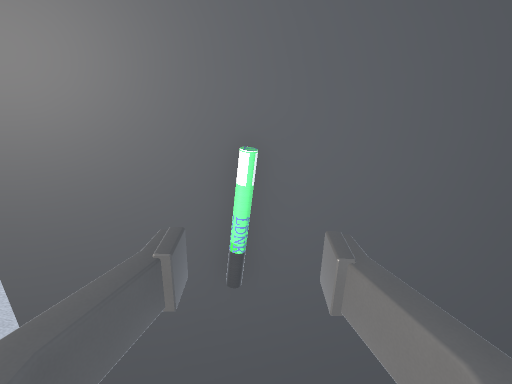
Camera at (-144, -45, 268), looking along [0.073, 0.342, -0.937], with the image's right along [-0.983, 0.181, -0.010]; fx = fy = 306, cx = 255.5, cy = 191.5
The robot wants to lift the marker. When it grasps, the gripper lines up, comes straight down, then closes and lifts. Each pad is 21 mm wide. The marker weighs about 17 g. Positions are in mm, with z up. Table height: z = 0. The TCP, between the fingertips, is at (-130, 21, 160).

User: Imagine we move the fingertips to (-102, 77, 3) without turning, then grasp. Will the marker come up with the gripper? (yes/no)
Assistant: yes

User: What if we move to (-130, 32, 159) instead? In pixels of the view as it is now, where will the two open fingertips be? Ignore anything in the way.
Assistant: (194, 274) and (324, 277)

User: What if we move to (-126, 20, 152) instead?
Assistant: (180, 242) and (308, 245)

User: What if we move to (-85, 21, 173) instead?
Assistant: (63, 289) and (208, 293)

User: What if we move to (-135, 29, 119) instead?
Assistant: (215, 223) and (317, 226)

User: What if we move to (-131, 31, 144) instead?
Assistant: (200, 251) and (318, 254)

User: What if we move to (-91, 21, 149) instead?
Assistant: (107, 252) and (229, 256)

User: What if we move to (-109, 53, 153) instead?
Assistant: (163, 309) and (280, 312)
